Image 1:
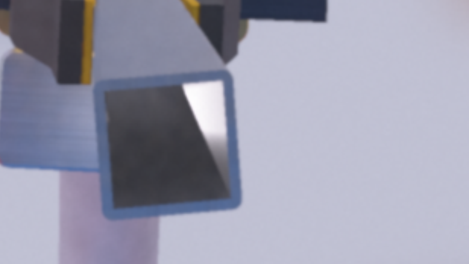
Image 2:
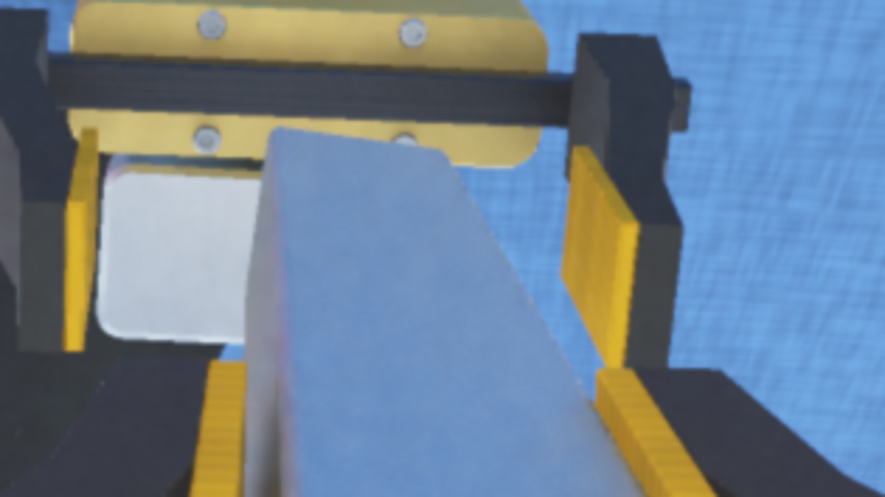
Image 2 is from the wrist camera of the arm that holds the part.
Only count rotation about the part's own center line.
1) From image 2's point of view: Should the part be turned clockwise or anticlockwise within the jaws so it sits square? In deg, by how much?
Anticlockwise, 7°
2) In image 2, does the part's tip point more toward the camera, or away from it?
Away
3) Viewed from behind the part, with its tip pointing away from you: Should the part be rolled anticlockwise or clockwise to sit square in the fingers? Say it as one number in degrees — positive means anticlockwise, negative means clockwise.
+7
